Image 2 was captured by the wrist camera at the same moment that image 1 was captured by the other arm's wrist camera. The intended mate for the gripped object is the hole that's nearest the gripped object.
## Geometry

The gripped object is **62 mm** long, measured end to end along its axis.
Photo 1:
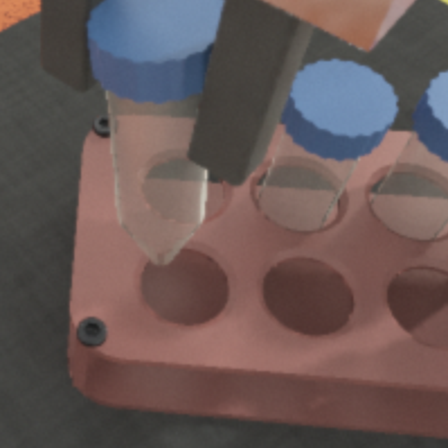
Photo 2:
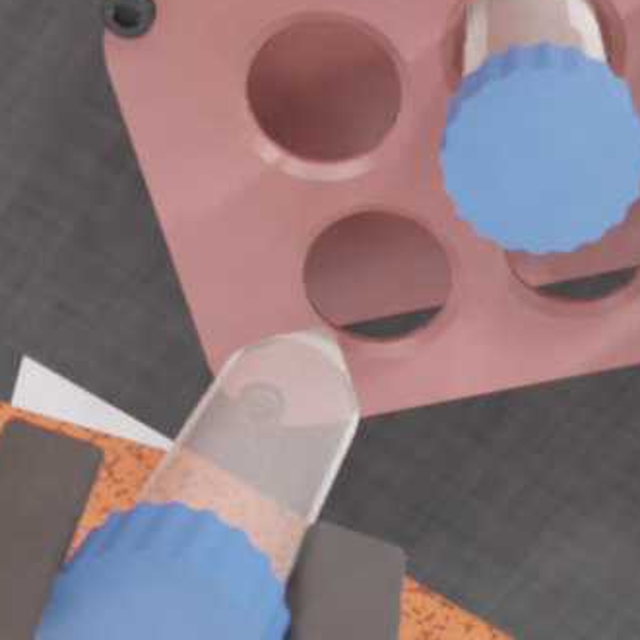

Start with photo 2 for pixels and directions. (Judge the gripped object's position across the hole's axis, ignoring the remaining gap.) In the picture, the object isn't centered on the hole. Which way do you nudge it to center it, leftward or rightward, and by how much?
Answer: Rightward, 6 mm
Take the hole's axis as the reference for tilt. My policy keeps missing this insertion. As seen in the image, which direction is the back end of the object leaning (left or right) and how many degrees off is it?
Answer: Left, 9 degrees
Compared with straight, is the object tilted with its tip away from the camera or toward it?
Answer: It's tilted with its tip away from the camera.
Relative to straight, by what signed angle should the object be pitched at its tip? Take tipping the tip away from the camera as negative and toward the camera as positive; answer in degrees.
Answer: +2°
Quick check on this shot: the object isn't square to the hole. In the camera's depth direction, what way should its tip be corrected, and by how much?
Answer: Toward the camera, 2°
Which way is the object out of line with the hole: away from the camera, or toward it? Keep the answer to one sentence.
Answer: It is out of line away from the camera.
